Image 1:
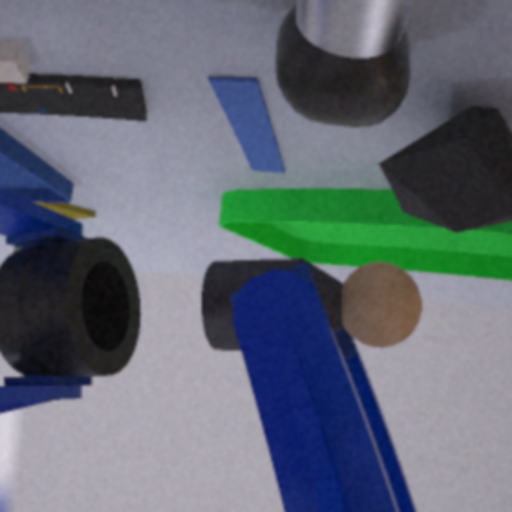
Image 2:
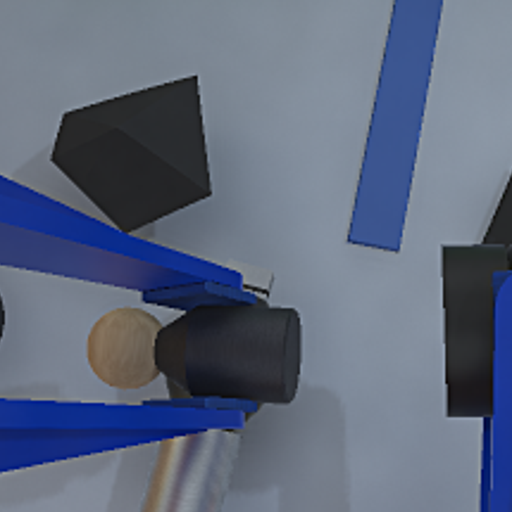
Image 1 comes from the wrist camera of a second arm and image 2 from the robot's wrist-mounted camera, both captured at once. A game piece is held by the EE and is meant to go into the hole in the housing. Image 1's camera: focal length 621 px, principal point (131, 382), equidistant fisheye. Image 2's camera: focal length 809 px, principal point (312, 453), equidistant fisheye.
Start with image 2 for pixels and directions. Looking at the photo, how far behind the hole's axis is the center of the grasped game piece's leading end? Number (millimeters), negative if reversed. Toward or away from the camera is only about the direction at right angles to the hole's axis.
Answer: -2.7
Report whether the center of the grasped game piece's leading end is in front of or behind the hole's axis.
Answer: in front
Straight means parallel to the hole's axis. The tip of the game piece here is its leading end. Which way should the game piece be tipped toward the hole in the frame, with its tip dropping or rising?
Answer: rising
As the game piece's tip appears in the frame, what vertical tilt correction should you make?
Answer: Tip tilted up
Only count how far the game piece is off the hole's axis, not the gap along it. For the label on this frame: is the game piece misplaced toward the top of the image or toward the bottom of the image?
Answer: Bottom
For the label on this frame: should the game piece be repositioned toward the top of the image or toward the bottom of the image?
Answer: Top
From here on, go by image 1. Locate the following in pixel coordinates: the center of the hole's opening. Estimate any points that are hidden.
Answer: (107, 306)
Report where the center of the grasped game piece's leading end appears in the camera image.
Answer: (214, 305)
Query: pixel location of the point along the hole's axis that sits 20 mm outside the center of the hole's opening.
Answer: (184, 300)
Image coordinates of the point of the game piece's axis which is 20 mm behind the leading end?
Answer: (310, 304)
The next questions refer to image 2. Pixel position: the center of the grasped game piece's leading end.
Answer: (293, 356)
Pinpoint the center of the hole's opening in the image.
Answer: (444, 331)
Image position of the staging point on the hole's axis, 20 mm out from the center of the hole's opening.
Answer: (339, 334)
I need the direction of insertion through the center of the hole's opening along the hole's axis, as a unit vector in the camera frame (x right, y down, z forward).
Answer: [0.99, -0.02, -0.17]
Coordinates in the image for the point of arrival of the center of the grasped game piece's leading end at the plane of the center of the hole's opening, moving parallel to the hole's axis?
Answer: (445, 351)
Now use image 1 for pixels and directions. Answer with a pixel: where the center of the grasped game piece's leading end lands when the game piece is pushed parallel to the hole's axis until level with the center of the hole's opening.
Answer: (97, 313)
